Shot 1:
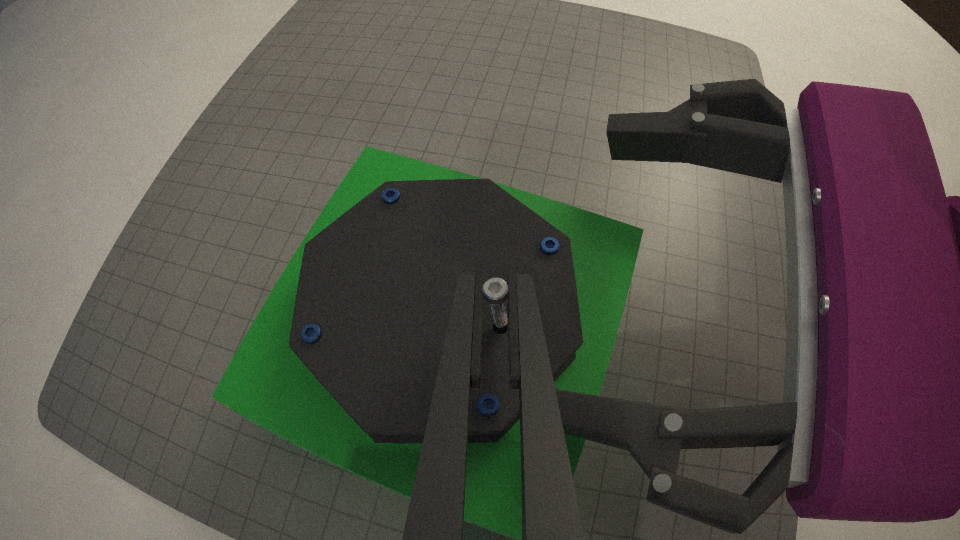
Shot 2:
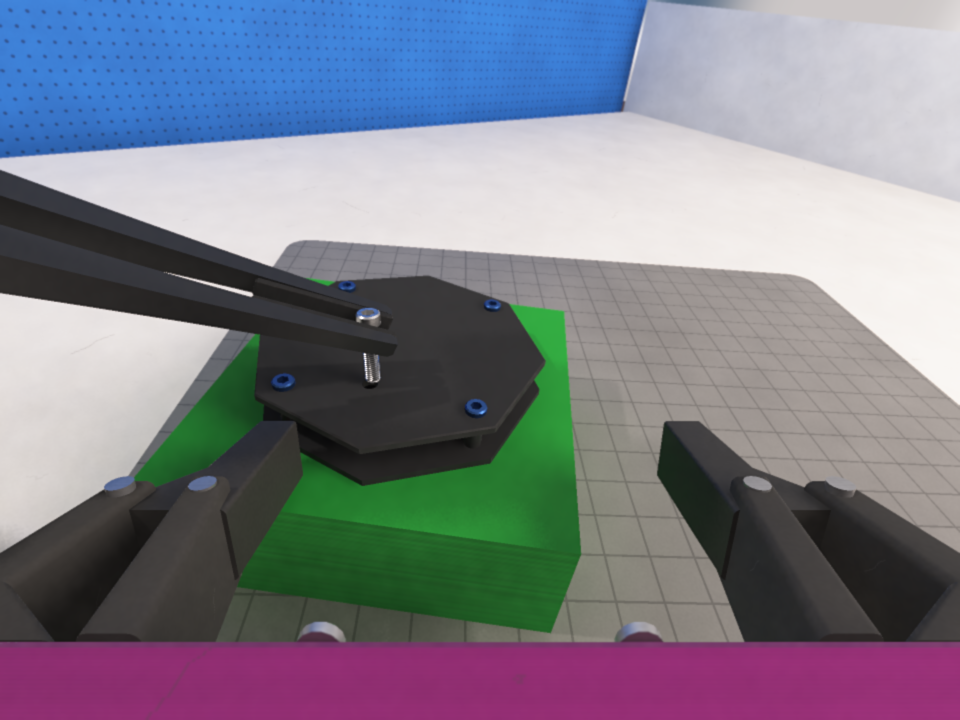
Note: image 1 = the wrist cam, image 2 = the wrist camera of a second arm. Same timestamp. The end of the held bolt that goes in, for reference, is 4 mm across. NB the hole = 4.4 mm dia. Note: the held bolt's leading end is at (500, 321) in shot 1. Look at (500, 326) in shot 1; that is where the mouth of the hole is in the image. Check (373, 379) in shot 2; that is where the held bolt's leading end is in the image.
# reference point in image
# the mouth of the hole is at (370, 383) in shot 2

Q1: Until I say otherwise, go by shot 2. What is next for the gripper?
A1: Swing the held bolt's tail end 6° towards the camera, pivoting on its leading end. Shift the held bolt 1 mm left. Then slide it straight in.
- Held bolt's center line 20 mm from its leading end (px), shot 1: (495, 288)
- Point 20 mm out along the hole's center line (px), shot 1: (503, 294)
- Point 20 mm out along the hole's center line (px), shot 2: (366, 324)
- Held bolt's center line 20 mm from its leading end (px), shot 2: (367, 314)
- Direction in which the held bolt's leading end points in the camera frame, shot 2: [-0.05, 0.85, 0.53]
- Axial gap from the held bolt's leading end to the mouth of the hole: 2 mm
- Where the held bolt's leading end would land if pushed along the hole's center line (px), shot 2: (373, 383)
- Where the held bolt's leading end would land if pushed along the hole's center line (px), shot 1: (500, 323)
